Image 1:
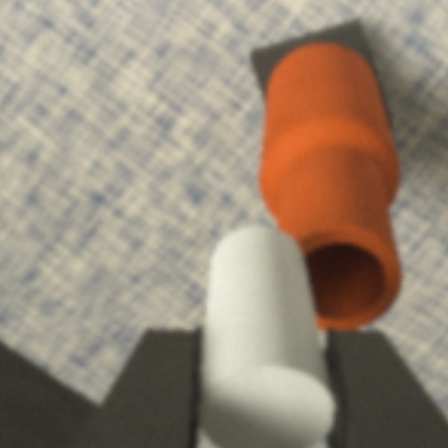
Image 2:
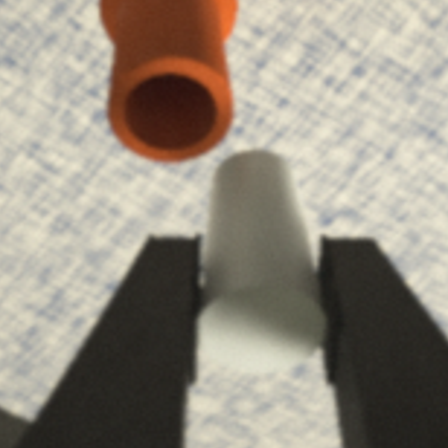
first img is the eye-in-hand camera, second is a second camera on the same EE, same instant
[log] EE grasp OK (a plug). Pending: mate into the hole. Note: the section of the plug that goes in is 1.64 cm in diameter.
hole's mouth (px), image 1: [338, 282]
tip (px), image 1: [257, 263]
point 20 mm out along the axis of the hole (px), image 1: [343, 339]
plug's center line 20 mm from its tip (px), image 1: [261, 329]
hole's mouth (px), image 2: [170, 112]
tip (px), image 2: [254, 184]
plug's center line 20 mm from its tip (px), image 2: [257, 248]
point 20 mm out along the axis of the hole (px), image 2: [172, 172]
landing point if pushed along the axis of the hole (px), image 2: [248, 153]
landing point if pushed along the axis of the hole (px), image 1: [260, 236]
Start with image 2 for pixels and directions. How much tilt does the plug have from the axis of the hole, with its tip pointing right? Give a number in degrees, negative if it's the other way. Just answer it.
4
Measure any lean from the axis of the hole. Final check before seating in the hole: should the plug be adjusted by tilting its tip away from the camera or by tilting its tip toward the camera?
It should be adjusted by tilting its tip 3° toward the camera.
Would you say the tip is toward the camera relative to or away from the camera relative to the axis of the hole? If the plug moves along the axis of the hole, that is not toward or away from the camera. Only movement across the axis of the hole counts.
away
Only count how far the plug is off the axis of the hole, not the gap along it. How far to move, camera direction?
10.7 mm toward the camera.
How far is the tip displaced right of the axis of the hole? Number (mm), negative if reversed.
13.4
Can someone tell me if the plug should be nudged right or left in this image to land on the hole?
It should be nudged left.
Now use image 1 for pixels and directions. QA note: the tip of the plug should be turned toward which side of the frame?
Right
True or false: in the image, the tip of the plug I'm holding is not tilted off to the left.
False
